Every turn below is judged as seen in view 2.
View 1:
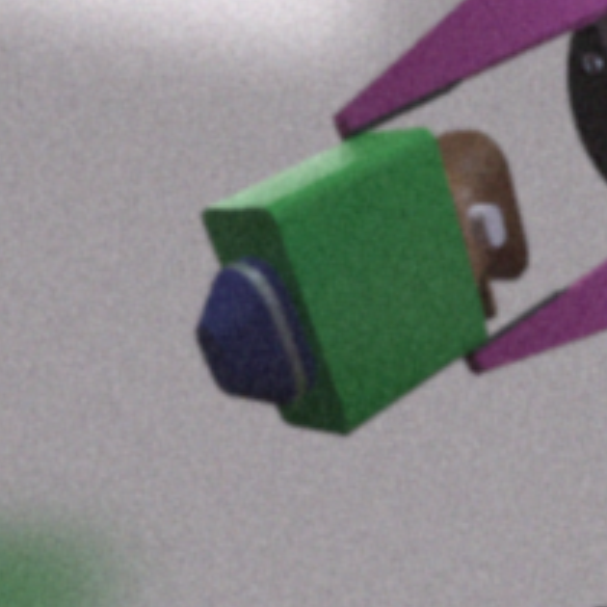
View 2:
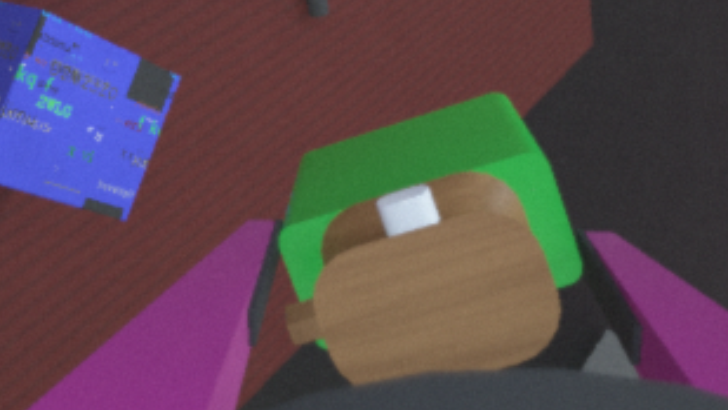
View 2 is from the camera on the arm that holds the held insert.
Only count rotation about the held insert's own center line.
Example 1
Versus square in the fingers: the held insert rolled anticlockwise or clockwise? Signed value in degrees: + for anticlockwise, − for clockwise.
20
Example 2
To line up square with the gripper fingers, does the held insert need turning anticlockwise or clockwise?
Clockwise
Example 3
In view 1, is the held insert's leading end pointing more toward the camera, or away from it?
Toward
